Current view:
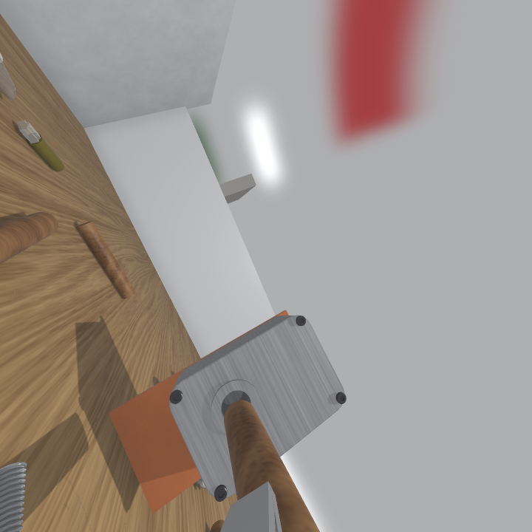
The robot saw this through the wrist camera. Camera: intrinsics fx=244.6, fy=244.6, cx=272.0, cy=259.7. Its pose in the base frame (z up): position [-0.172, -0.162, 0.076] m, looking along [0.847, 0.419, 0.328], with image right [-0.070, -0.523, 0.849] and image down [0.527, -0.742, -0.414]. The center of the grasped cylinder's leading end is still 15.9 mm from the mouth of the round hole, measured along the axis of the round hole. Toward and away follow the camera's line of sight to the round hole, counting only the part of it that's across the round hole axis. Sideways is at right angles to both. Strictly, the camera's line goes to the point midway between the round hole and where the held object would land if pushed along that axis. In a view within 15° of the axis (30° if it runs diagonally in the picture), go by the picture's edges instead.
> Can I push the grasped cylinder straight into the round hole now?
Yes. It's lined up and straight, so push it straight in.

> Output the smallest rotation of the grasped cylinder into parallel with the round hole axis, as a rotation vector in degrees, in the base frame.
[0, 0, 0]

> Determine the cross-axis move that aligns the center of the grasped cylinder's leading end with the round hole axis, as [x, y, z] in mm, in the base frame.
[0.0, 0.1, 0.0]

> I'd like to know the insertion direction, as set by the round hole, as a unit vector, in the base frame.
[0.93, 0.37, 0.00]
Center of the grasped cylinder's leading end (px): [240, 417]
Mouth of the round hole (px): [236, 406]
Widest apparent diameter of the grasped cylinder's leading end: 37 px
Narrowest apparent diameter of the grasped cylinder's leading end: 31 px
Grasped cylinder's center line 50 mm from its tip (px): [261, 480]
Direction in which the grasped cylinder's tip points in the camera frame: [-0.26, 0.22, 0.94]
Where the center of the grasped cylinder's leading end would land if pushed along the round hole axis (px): [236, 406]
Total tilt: 0.1°
